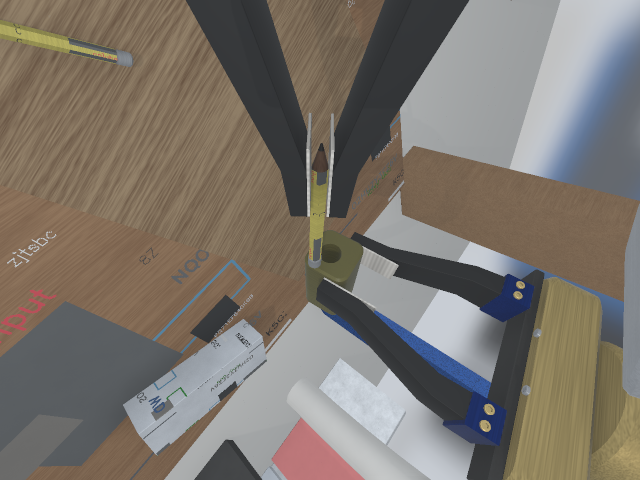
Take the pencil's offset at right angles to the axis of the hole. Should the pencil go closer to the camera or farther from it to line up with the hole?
Farther
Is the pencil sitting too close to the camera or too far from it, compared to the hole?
Too close
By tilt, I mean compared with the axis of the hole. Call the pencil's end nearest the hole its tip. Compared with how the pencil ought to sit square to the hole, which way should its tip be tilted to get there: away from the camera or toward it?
Away from the camera
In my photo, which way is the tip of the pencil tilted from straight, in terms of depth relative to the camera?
Toward the camera
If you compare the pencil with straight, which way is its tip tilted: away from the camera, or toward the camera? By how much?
Toward the camera, 1.5 degrees
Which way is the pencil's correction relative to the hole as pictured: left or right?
Right
